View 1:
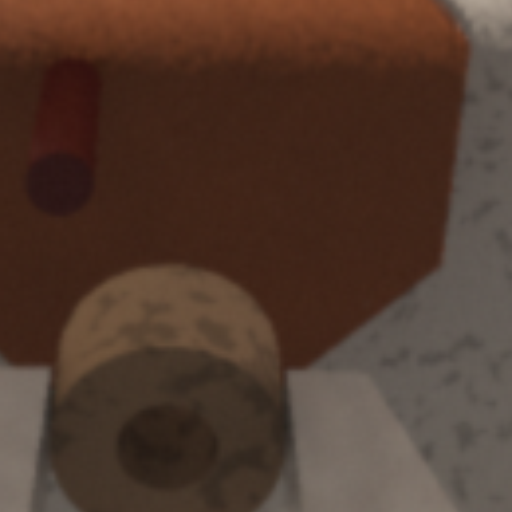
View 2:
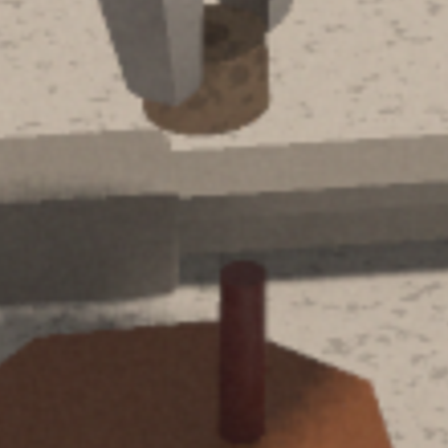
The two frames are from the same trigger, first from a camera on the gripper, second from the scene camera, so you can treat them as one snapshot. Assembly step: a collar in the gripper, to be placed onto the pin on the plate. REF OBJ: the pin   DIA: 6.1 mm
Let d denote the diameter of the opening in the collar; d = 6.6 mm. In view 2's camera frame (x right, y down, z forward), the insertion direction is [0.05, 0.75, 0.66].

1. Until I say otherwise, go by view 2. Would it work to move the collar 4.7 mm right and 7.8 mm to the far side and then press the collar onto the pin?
No. Swing the collar's rear end 3.2° right and 3.4° to the near side, pivoting on its leading end. Then make that move, and push it straight on.
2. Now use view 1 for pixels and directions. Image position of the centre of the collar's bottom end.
(168, 358)
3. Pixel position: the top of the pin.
(59, 184)
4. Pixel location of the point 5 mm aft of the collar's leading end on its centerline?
(168, 402)
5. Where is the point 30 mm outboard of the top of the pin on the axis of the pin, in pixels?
(37, 366)
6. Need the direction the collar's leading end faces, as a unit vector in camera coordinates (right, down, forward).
[0.00, -0.32, 0.95]
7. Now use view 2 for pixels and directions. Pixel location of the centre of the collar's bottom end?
(206, 106)
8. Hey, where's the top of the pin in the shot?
(243, 273)
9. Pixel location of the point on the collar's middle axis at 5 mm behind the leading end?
(204, 69)
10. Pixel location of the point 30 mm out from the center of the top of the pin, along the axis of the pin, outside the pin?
(245, 66)
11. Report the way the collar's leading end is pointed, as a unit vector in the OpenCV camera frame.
[0.10, 0.79, 0.60]
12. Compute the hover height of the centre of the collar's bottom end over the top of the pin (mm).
29.2 mm
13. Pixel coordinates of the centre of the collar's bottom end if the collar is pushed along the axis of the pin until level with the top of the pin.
(205, 308)
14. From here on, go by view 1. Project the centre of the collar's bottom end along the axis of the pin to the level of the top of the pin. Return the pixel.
(164, 183)
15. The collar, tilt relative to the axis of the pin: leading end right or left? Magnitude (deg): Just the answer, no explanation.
right, 1.1°
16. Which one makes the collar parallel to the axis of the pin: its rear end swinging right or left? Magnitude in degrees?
right, 1.1°
